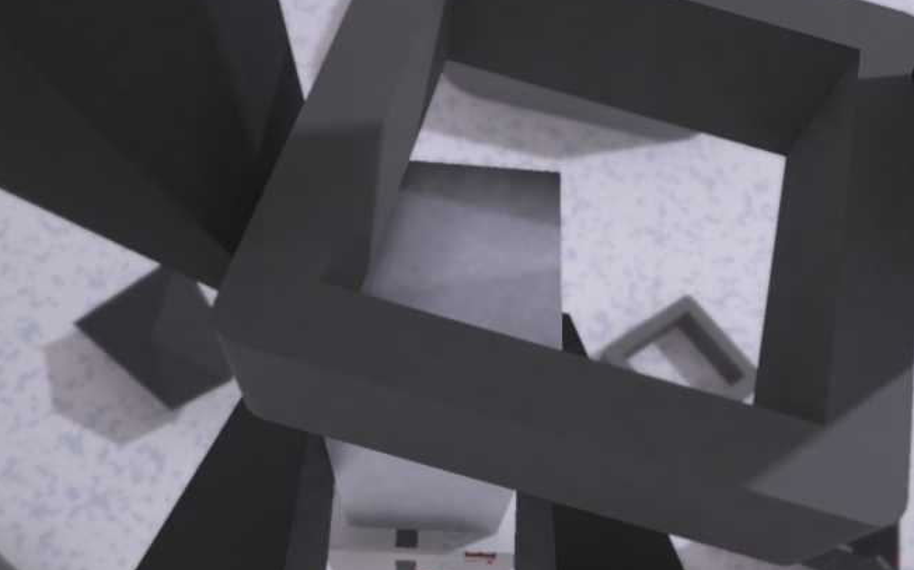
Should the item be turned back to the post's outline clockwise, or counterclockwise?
counterclockwise

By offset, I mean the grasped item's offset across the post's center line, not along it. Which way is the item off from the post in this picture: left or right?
right

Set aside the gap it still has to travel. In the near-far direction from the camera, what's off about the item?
It's too far from the camera.

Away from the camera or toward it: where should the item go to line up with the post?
Toward it

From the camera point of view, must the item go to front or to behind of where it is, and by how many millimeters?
To front, 2 mm

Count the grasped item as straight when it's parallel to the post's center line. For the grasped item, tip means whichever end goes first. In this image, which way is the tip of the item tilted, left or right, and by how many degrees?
Left, 2 degrees

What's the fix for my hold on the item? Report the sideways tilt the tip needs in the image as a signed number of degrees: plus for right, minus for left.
2°

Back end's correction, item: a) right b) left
b

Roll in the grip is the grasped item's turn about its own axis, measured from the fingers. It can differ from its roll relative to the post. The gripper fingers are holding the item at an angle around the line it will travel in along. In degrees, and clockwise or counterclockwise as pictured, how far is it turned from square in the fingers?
13 degrees, clockwise
